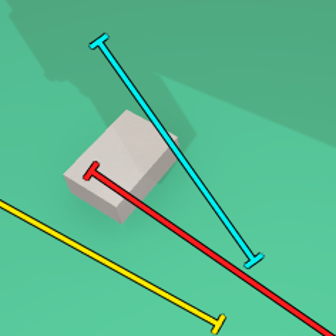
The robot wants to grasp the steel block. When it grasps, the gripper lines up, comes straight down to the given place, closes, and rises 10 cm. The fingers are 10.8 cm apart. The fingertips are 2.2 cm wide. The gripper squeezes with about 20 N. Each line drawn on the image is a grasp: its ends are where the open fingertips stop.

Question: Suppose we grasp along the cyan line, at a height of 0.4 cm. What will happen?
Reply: It's held firmly, and lifts cleanly.
